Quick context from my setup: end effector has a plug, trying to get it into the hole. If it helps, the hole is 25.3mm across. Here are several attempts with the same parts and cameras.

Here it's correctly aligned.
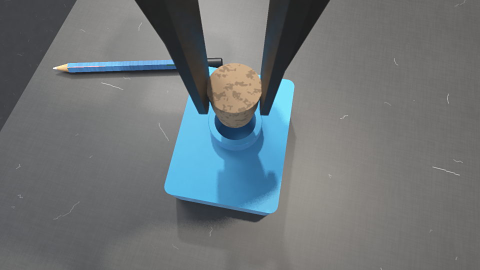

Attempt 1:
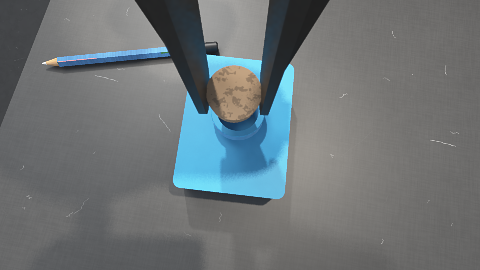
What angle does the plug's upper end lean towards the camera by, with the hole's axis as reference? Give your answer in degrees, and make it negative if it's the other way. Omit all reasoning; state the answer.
7
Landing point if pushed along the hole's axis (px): (234, 111)
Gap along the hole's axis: 12.6 mm

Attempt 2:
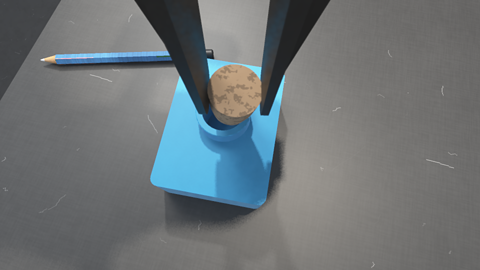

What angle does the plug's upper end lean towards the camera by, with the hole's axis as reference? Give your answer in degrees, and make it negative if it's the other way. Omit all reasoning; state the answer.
7
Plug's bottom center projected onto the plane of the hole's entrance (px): (231, 113)
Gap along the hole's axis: 9.0 mm

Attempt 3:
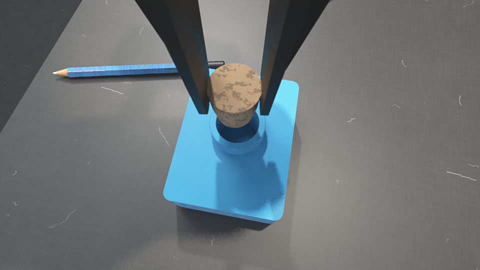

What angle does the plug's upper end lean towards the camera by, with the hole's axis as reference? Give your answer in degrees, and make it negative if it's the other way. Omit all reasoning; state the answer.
2
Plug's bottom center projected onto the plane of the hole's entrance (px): (235, 116)
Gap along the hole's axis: 8.0 mm

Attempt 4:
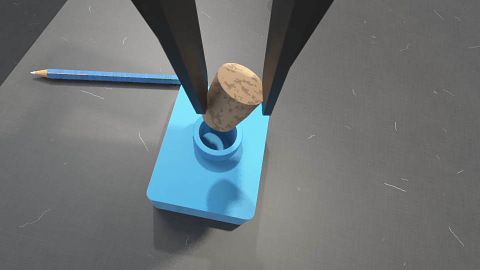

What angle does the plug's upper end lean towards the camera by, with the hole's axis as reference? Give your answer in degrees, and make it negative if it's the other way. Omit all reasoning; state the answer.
-15
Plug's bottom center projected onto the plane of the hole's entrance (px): (214, 138)
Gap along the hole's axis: 31.5 mm

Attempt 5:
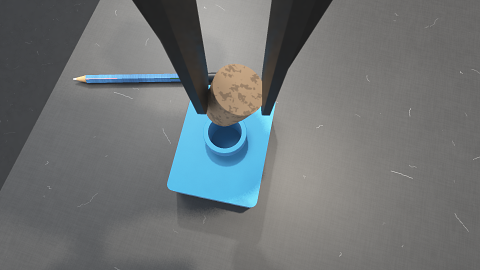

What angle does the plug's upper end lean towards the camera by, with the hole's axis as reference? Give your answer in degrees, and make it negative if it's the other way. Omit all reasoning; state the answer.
4
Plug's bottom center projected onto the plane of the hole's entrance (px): (227, 135)

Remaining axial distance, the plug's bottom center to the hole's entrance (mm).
Hard to tell at this size: probably 49 to 71 mm. A closer look would settle it.
